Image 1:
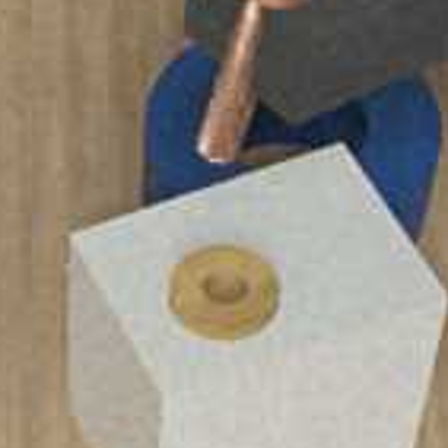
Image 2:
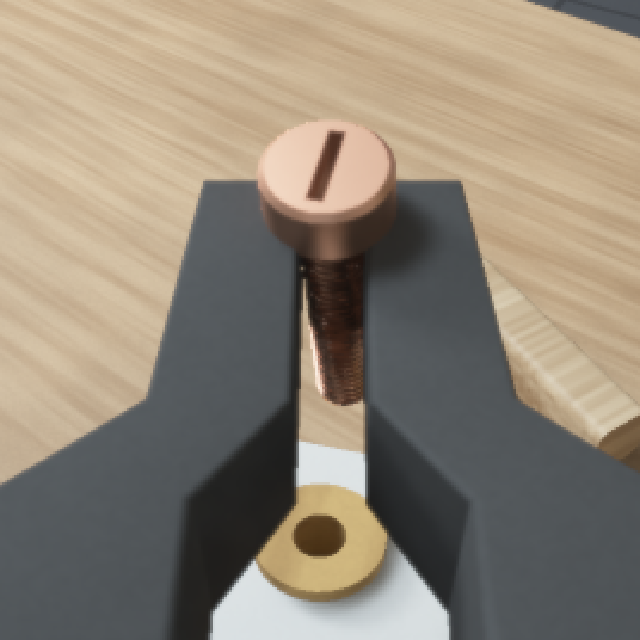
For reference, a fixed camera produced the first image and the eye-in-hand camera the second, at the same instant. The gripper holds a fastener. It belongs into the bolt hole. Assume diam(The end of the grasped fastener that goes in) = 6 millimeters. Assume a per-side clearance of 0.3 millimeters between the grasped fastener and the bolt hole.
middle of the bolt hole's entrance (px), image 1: (224, 287)
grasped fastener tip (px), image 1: (217, 149)
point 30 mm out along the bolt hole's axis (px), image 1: (238, 145)
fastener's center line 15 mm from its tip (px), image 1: (244, 65)
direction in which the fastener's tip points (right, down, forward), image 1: [-0.13, 0.59, 0.80]
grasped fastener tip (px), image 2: (345, 383)
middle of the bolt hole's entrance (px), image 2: (319, 535)
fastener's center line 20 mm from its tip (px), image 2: (335, 271)
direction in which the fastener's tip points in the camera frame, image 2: [0.07, 0.74, 0.67]
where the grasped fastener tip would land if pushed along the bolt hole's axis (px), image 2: (342, 528)
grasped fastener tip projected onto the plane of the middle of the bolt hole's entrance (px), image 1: (206, 279)
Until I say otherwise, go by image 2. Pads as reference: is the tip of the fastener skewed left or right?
right
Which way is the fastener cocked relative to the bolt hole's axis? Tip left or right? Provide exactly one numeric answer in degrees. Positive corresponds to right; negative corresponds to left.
+3.2
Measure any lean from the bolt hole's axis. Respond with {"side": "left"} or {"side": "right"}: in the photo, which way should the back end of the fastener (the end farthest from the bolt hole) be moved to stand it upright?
{"side": "right"}
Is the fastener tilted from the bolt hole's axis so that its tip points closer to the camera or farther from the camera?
farther
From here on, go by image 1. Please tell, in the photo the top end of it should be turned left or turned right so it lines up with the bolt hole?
left
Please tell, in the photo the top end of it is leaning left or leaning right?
right
